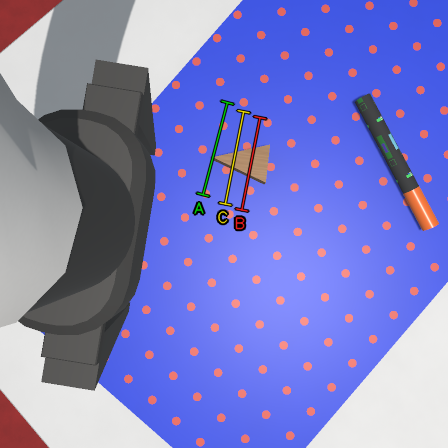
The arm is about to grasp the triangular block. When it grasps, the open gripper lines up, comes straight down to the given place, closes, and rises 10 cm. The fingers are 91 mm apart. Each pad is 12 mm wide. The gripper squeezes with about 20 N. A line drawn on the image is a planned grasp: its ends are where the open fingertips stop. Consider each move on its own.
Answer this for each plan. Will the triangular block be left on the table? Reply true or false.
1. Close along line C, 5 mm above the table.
false
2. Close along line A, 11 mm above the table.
false
